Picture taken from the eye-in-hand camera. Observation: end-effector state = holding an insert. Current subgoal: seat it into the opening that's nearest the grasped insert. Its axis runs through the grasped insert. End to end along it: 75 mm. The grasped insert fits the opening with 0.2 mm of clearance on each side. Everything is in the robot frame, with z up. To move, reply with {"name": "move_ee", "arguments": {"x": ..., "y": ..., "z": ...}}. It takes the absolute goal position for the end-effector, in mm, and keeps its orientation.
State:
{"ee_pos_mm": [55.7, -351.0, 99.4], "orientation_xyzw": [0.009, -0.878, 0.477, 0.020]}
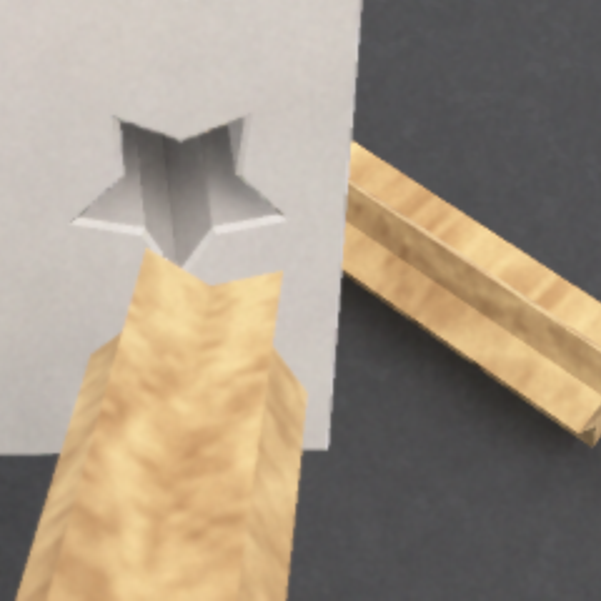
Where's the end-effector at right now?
[55.7, -351.0, 99.4]
